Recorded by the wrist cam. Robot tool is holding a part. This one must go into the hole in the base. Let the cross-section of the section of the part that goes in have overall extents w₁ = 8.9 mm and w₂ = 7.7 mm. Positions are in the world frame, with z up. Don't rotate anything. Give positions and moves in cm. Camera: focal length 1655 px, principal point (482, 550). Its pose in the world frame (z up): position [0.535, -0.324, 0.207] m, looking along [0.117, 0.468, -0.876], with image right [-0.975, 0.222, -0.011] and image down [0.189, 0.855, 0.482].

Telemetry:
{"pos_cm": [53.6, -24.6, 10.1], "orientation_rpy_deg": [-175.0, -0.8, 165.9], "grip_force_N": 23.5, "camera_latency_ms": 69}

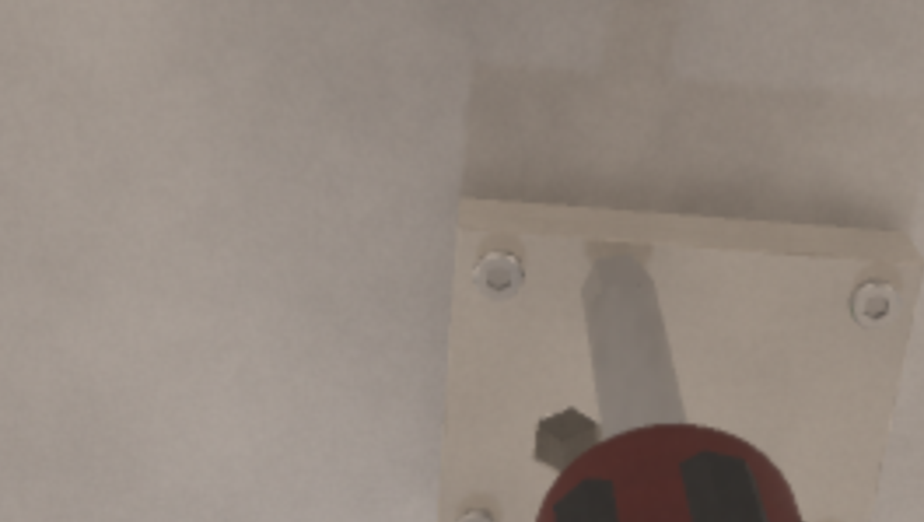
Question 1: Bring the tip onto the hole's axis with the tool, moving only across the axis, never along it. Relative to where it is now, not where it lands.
[1.0, 2.1, 0.0]
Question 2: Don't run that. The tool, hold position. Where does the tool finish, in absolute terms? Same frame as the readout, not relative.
[53.6, -24.6, 10.1]
